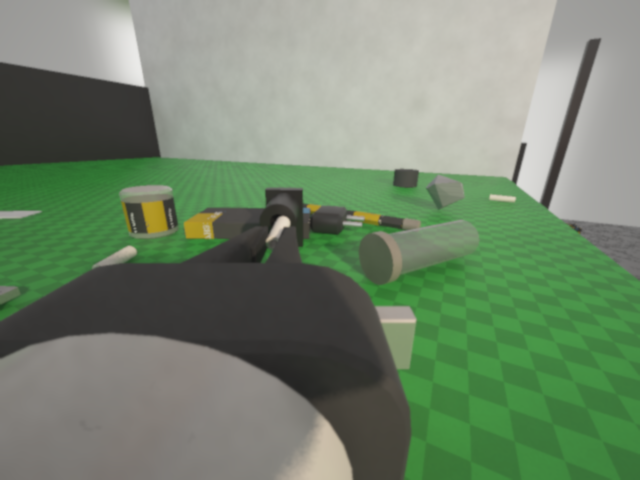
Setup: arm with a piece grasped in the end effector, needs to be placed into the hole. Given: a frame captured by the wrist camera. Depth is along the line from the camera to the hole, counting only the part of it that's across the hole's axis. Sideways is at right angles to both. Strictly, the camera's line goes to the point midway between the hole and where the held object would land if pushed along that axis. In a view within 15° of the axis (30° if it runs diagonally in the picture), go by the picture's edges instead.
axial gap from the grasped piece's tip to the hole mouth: 6 mm
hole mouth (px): (277, 222)
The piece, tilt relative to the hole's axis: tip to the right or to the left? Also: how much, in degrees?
right, 1 deg
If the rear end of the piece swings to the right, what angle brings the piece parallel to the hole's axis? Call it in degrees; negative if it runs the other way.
1
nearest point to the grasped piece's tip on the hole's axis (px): (276, 224)
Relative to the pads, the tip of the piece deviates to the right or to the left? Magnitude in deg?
right, 2 deg
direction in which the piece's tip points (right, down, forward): [0.04, -0.40, 0.91]
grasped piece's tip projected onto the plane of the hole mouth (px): (284, 220)
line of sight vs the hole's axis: 18 deg
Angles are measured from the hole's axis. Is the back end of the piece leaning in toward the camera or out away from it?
away
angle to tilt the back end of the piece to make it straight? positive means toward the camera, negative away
+4°
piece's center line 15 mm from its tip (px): (278, 232)
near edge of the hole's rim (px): (280, 214)
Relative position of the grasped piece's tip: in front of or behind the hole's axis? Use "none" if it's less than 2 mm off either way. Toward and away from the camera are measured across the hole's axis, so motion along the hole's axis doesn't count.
in front
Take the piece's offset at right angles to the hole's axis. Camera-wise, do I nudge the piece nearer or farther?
farther
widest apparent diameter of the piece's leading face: 14 px
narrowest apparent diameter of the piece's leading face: 12 px
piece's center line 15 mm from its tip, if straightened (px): (280, 231)
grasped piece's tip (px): (283, 222)
